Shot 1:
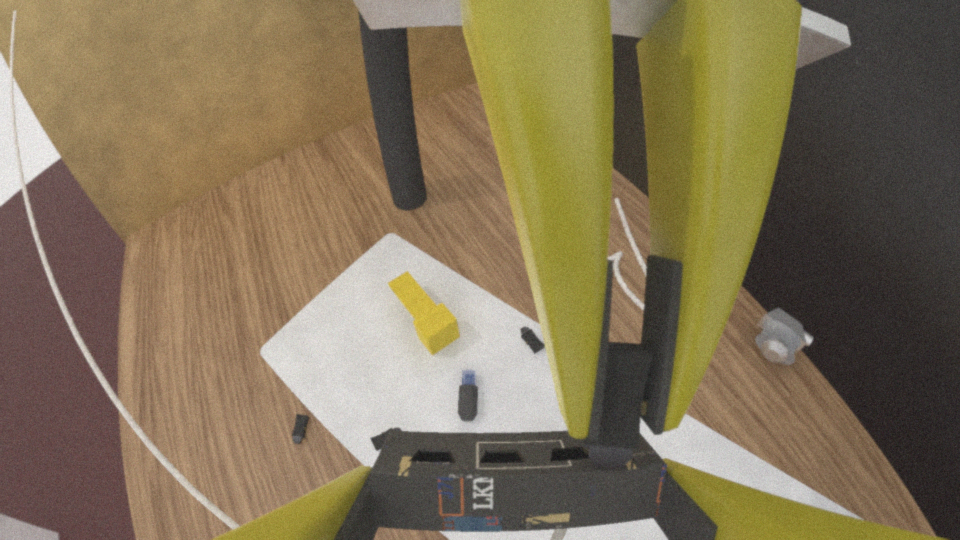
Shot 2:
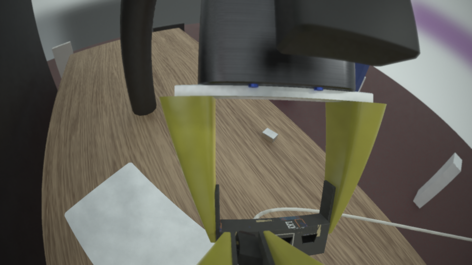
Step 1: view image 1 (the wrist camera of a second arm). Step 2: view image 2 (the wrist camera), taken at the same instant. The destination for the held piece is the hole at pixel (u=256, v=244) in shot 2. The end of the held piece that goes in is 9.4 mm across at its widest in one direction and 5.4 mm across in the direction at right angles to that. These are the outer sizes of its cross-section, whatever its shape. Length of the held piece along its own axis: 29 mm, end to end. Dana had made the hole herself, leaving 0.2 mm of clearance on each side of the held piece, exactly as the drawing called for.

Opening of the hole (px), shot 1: (570, 453)
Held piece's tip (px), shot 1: (608, 465)
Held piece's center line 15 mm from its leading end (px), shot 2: (247, 246)
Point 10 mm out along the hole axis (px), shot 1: (573, 416)
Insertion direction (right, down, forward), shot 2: [-0.05, -0.06, 1.00]
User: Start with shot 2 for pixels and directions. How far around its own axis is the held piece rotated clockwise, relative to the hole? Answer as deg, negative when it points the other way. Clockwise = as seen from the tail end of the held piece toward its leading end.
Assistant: 18.9
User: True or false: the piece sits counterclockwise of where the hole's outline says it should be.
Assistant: False.
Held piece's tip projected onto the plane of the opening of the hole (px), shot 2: (244, 233)
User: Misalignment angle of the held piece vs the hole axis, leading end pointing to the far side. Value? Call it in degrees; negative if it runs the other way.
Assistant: 4.0
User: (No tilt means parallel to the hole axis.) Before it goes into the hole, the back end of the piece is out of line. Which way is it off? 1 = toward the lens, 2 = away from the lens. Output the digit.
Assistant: 1
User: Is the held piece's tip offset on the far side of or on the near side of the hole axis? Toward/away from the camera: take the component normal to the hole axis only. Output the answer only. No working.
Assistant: Near side
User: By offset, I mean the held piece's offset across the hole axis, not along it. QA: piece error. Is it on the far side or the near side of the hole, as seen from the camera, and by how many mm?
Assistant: Near side, 9.7 mm
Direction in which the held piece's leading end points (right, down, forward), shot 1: [-0.01, 0.99, 0.12]
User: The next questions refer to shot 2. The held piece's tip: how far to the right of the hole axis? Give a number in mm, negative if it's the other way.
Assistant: -5.3
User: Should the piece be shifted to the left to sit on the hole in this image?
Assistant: No
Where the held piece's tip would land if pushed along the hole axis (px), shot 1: (607, 467)
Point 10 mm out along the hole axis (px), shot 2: (259, 254)
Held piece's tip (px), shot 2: (245, 233)
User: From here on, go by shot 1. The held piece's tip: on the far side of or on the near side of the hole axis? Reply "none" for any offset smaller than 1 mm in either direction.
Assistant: Near side
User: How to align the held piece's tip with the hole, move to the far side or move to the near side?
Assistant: Far side
